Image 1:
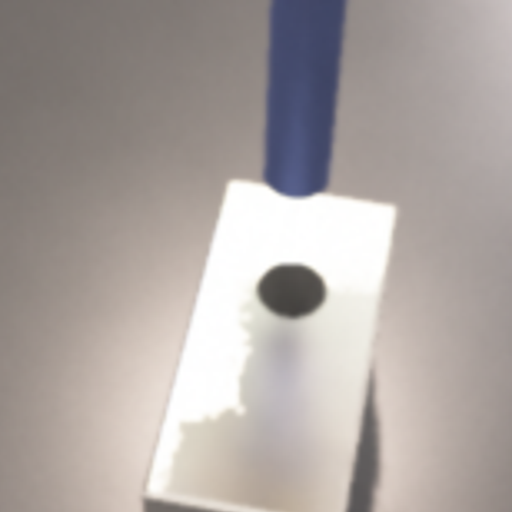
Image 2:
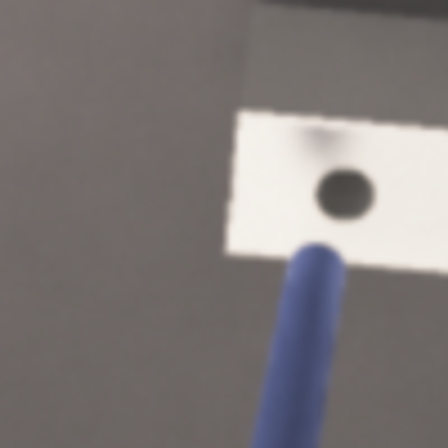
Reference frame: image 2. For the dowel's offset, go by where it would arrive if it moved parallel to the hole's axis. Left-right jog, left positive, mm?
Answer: -2.9 mm
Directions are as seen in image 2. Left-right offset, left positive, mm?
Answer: 2.9 mm
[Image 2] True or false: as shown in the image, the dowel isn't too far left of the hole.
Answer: False
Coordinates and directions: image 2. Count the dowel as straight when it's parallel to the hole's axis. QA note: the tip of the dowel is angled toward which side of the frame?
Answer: Right
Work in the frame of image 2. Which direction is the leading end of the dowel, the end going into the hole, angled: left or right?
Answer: right
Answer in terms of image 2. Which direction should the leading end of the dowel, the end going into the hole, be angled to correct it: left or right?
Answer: left
